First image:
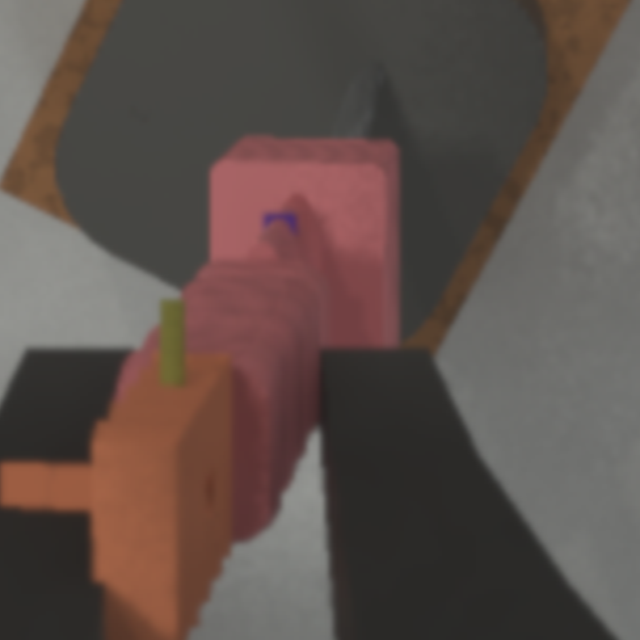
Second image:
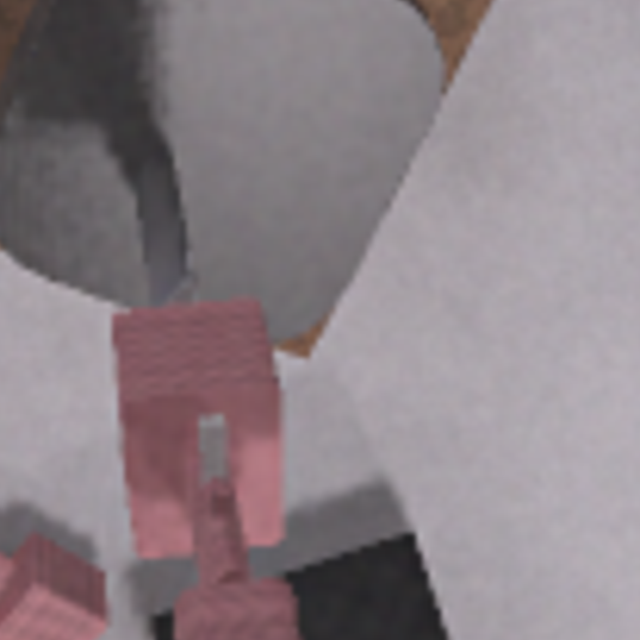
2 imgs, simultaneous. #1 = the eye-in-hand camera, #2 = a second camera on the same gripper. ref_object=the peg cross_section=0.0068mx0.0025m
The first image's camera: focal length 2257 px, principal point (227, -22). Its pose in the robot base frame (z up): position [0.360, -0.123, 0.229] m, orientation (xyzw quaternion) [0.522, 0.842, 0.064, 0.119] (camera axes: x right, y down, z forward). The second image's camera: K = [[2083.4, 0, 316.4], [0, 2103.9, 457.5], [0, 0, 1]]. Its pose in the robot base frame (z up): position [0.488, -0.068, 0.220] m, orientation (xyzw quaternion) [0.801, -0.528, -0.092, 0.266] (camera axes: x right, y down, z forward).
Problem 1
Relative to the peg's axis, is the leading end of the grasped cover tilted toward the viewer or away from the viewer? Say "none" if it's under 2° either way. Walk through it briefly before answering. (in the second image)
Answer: If it were straight, the grasped cover would be seen about 30° from end-on
It's seen about 39° from end-on
Its back end leans 39 - 30 = 9° away from the viewer, so its leading end points toward the viewer
Answer: Toward
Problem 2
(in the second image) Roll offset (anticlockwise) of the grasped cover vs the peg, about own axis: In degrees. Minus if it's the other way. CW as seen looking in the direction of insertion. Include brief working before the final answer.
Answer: Across its leading end, its midline runs from (116, 390) to (263, 375)
Matched to the peg, that would run from (122, 363) to (255, 402)
So it's rolled about 27° anticlockwise
Answer: 27
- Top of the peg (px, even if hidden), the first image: (333, 196)
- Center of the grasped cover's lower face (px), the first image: (316, 248)
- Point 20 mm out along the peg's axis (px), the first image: (307, 292)
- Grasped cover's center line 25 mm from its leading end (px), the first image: (267, 329)
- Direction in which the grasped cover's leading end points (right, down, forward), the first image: [0.16, -0.08, 0.98]
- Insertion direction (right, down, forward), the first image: [0.13, -0.23, 0.96]
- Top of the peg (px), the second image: (176, 315)
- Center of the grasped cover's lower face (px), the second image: (190, 383)
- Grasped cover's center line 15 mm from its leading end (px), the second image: (212, 510)
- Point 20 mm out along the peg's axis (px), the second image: (196, 439)
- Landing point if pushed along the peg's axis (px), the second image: (178, 315)
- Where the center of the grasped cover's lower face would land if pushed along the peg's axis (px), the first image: (330, 196)
